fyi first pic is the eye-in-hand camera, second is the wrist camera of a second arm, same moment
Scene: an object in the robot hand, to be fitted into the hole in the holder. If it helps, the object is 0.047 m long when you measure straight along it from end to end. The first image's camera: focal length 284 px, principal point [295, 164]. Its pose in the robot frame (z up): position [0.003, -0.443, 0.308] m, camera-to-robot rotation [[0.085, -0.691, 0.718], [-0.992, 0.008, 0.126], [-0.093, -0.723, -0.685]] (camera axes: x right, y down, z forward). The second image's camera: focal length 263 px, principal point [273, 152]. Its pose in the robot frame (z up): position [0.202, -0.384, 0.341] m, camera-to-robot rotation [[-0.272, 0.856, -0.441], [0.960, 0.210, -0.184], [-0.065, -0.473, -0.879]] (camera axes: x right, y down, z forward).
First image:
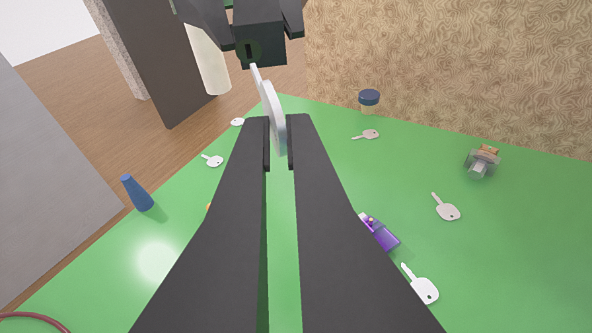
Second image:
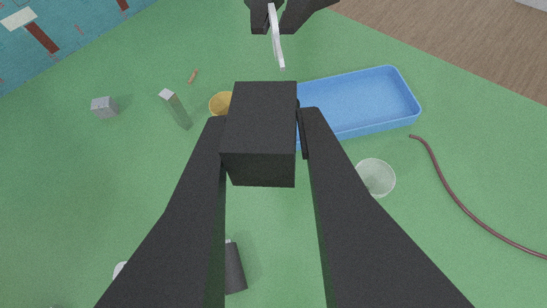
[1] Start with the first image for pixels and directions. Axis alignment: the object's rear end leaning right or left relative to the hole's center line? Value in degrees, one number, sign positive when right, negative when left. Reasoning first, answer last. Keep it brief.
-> Tip at [252, 65]
30 mm back along its center line: [270, 111]
If it were straight, that would be at [254, 109]
The difference has a component of 16.2 px right
At about 2.74 px/mm, that's 16.2 / 2.74 = 5.9 mm
Its rear end leans asin(5.9 / 30) = 11° that way, so its tip points left
Final answer: 11
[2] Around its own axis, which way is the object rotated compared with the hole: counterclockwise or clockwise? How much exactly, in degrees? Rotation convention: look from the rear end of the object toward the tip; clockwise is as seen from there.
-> Clockwise, 2 degrees
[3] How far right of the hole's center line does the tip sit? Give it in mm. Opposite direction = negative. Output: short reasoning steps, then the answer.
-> Tip at [252, 65], hole at [248, 51]
Gap along the axis ≈ 18.7 mm
Pushed straight in, it lands at [250, 45]
Its miss has a component of 2.5 px right
Scale that way ≈ 2.12 px/mm
Offset = 2.5 / 2.12 = 1.2 mm
Final answer: 1.2
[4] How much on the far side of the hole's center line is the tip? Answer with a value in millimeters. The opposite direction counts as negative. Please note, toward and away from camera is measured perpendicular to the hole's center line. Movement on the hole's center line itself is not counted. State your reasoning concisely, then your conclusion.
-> The first image: tip at [252, 65], hole at [248, 51]
The second image: tip at [282, 69], hole at [284, 104]
Let g be the gap along the axis, d the offset away from the first image's camera, and s the offset to the right in the first image
s ≈ 1.2 mm
In the first image it looks 5.8 mm out along the axis: 0.45 g + 0.89 d - 0.01 s = 5.8
In the second image it looks 15.3 mm out along the axis: 0.71 g - 0.68 d - 0.16 s = 15.3
Solving: g = 18.9 mm, d = -3.0 mm
Final answer: -3.0
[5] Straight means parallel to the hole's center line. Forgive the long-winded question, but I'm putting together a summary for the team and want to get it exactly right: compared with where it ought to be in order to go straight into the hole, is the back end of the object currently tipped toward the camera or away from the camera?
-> Away
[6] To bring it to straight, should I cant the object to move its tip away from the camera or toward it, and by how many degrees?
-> Tip away from the camera, 4°
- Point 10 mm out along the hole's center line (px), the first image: [249, 62]
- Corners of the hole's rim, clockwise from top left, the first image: [244, 44], [250, 43], [252, 58], [247, 58]
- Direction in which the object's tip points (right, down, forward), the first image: [-0.31, -0.76, 0.56]
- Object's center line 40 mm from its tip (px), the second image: [273, 27]
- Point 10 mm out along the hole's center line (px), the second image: [285, 87]
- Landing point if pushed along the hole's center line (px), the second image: [280, 99]
